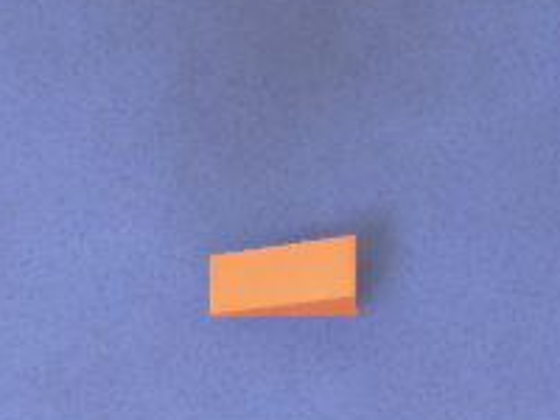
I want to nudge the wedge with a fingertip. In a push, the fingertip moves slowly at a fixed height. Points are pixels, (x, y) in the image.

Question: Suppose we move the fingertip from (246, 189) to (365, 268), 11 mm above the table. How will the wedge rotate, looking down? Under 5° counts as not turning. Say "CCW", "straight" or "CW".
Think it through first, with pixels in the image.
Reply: In the image, it goes mostly right.
The center of mass is at (302, 279).
The push's line passes above the center of mass.
Pushing right, above the center of mass, turns it clockwise.
Answer: CW
